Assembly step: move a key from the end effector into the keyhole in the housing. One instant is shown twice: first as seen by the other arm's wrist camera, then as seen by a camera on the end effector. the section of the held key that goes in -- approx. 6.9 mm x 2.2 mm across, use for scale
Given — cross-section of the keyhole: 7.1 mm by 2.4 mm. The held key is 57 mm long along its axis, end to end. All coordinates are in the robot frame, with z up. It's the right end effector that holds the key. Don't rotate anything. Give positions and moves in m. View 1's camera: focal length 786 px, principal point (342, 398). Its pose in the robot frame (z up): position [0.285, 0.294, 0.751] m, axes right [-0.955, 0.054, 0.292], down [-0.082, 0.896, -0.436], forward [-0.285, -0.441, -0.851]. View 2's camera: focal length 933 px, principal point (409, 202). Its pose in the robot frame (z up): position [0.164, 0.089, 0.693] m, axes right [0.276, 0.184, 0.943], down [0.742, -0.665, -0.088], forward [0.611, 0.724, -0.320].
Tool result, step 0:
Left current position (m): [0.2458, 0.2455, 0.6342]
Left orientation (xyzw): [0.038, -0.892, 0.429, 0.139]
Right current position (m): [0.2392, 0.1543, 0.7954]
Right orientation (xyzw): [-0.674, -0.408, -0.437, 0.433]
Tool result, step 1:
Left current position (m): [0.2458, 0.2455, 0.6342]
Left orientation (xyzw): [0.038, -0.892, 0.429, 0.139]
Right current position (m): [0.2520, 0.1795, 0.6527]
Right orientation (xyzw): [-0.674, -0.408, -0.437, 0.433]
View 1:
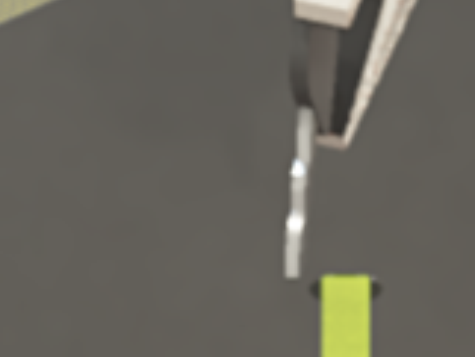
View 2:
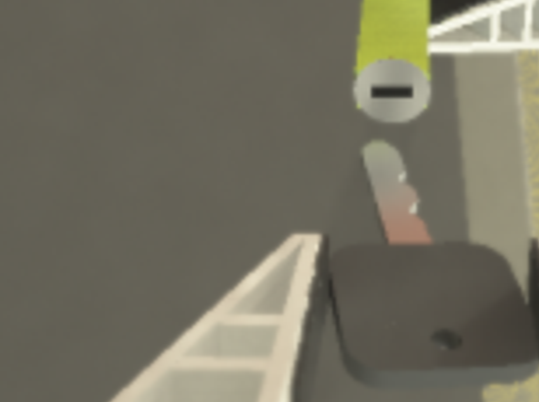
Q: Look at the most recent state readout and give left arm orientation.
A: [0.038, -0.892, 0.429, 0.139]
